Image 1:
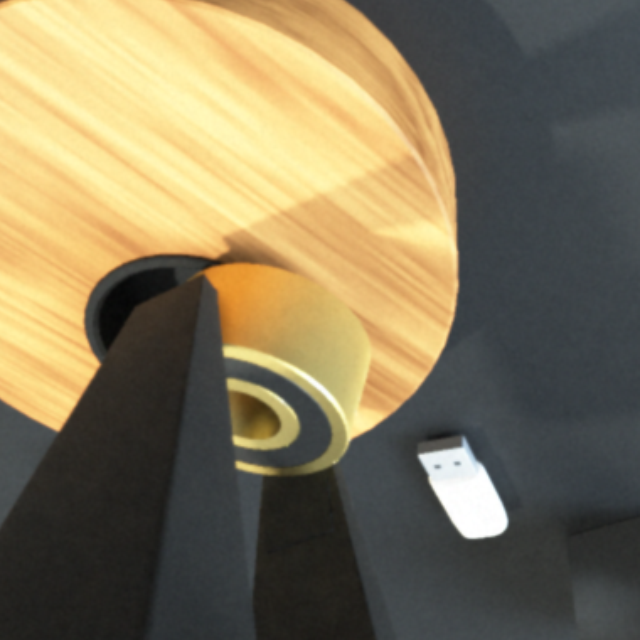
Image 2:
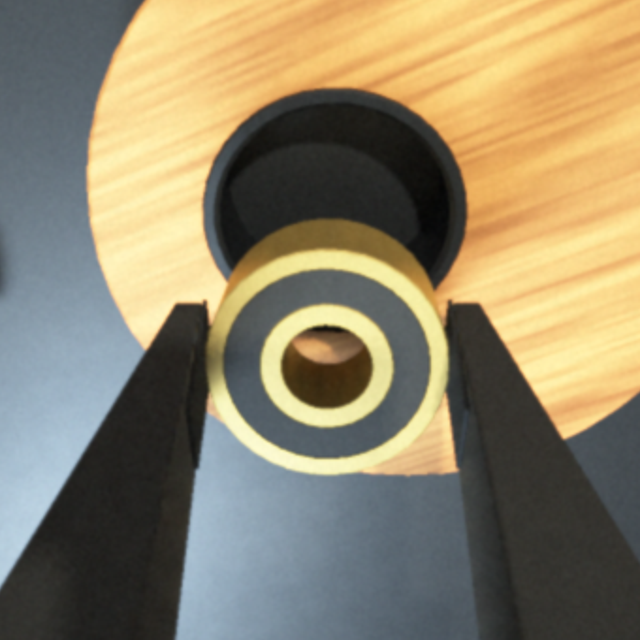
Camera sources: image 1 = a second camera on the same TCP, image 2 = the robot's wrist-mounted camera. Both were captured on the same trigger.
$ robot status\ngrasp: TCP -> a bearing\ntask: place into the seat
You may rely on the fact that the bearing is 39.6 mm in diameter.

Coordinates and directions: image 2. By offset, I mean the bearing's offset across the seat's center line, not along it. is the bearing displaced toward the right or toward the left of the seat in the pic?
toward the left
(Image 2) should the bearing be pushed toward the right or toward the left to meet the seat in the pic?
toward the right
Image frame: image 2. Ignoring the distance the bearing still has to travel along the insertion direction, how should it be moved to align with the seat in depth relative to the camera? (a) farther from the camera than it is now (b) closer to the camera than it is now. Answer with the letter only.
b
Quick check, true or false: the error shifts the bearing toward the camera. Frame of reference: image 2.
False
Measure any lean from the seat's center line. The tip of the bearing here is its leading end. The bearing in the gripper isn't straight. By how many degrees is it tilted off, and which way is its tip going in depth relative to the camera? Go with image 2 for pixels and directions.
9.8°, tip away from the camera
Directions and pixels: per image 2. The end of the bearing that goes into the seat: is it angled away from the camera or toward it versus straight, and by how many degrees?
Away from the camera, 9.8°
